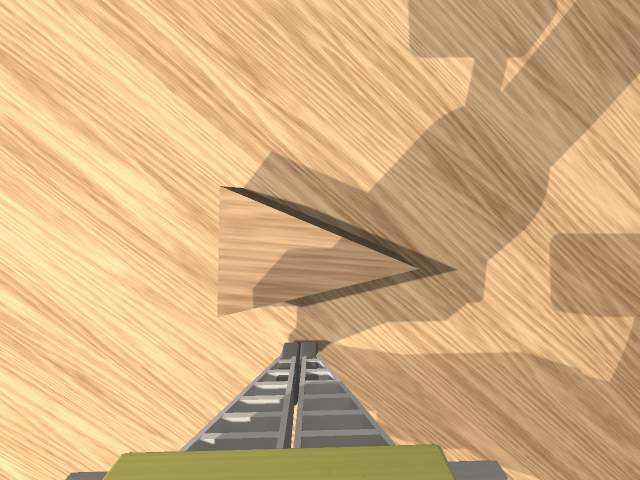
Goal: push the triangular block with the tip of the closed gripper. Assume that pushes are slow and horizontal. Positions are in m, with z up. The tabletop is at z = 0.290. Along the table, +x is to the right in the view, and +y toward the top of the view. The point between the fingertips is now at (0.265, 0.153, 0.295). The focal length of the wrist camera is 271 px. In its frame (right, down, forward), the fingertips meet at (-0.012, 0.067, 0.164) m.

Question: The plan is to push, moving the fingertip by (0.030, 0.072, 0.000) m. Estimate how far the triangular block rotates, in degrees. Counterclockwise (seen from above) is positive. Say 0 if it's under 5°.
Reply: 33
